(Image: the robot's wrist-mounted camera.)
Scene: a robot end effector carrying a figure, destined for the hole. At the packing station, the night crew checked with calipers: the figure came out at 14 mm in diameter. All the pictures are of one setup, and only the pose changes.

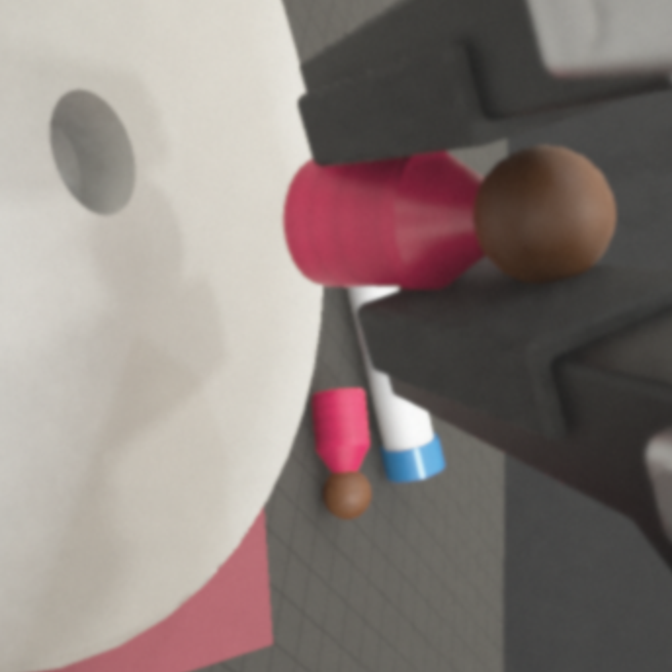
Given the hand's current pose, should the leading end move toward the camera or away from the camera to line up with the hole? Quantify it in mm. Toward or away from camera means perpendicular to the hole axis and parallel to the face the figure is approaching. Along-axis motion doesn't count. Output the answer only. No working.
Toward, 3.2 mm

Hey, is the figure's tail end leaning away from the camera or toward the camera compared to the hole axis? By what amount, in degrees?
Toward, 17°

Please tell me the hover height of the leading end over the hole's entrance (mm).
23.6 mm

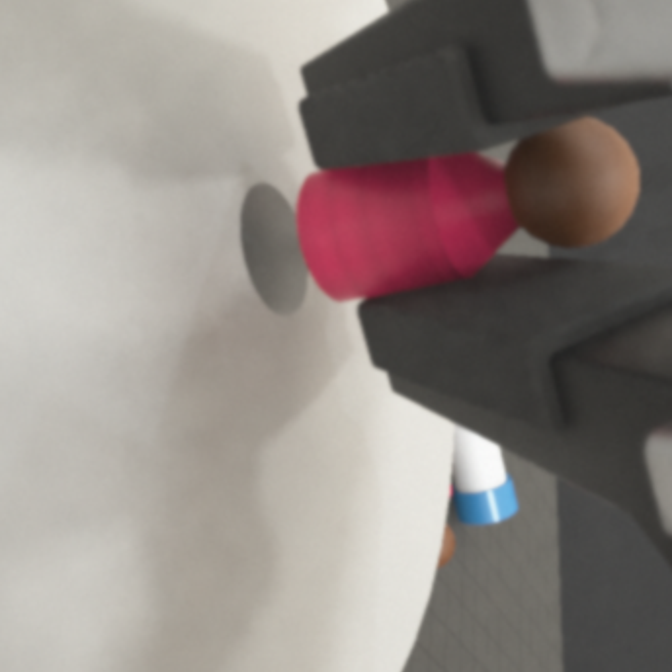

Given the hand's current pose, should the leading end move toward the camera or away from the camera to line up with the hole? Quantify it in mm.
0.0 mm

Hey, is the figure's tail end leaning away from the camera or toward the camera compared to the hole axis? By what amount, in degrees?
0°

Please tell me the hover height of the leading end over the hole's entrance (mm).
6.0 mm

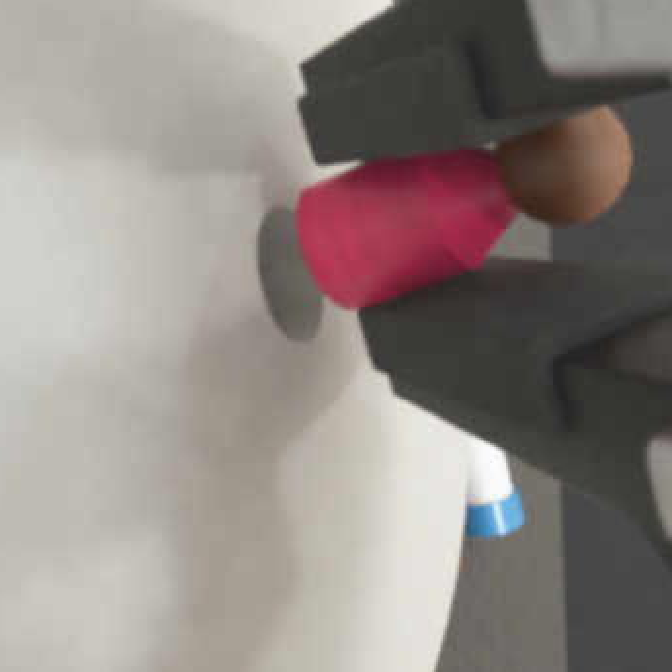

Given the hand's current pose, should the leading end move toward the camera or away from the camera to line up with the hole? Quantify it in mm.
Toward, 2.2 mm

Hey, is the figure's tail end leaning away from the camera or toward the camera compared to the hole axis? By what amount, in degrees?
Toward, 2°

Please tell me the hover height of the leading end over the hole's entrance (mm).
3.8 mm

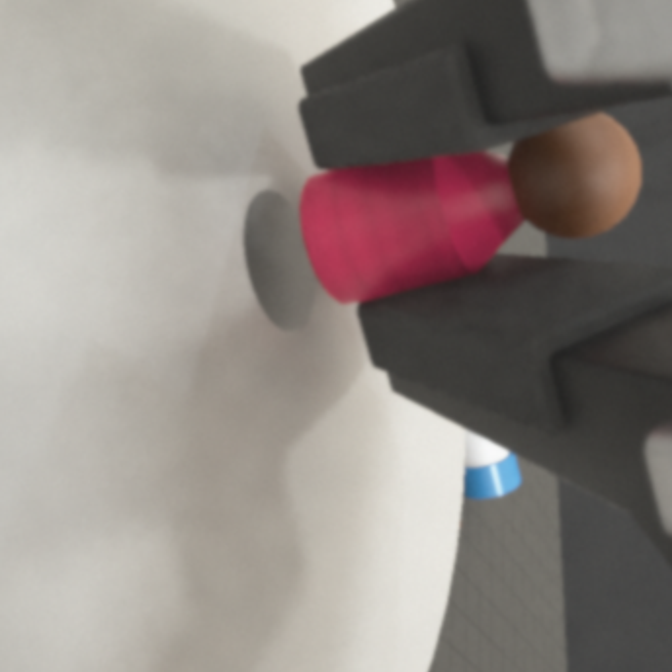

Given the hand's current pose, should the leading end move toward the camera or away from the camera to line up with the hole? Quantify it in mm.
Toward, 4.8 mm

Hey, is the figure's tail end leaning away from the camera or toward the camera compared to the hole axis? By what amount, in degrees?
Away, 4°

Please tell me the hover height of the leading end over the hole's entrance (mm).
3.2 mm

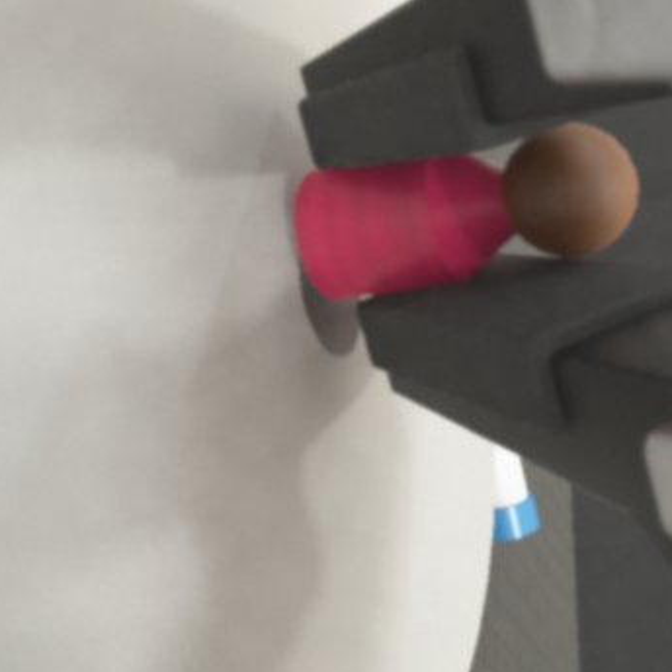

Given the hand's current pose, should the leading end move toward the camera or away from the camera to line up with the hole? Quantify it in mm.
Away, 0.6 mm

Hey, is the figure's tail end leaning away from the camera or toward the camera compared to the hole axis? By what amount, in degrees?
Toward, 2°

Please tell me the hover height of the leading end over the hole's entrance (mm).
0.8 mm

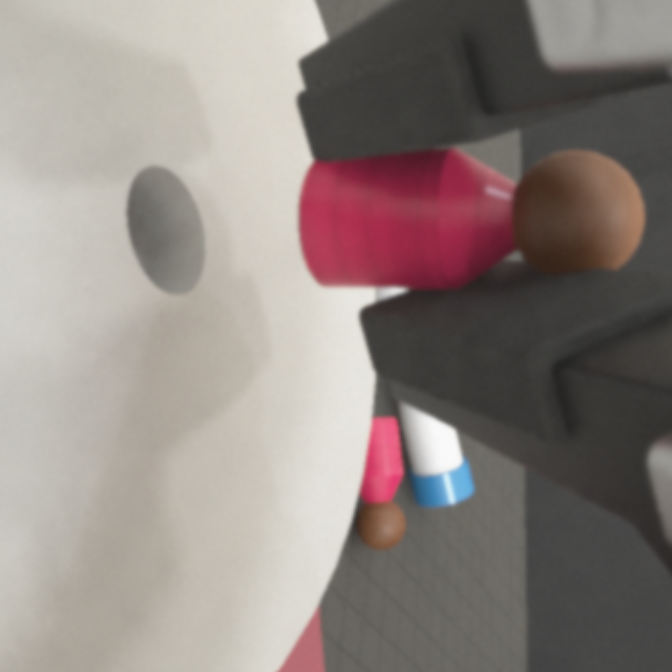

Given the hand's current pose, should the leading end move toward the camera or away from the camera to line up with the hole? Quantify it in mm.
Toward, 1.4 mm

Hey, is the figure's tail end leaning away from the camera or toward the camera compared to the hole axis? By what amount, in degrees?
Away, 2°

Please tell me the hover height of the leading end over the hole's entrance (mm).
17.7 mm

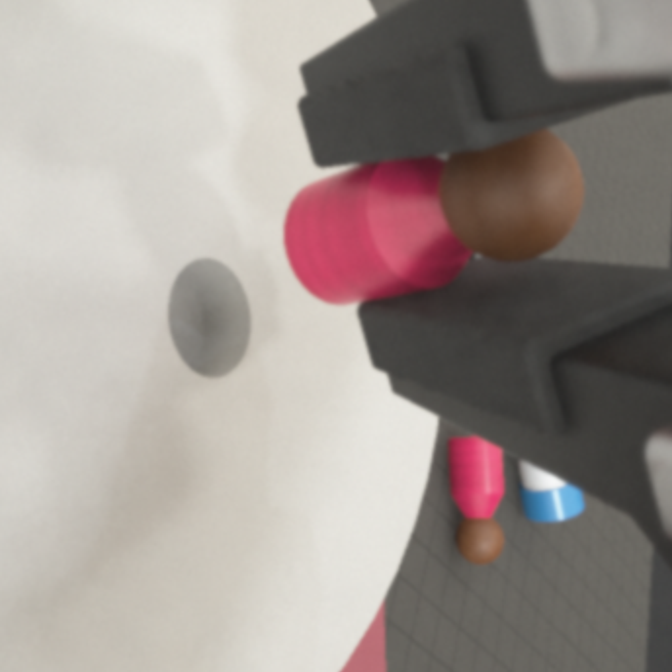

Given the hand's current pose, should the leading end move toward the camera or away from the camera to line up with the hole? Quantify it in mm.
Away, 1.1 mm

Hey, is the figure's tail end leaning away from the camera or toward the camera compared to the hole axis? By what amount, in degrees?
Toward, 17°

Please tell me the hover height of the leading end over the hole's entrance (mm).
20.4 mm

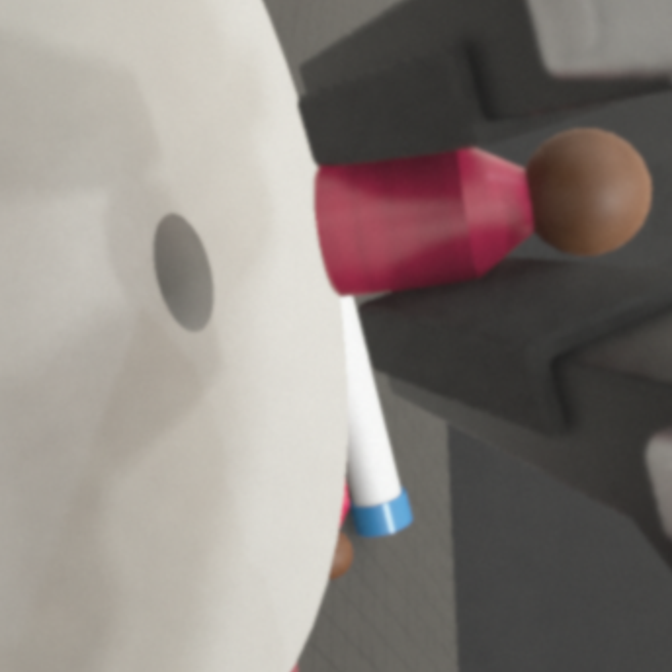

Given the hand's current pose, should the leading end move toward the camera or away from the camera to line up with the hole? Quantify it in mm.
Away, 11.0 mm

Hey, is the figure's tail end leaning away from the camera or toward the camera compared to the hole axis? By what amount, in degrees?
Away, 7°

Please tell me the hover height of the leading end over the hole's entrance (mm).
22.2 mm
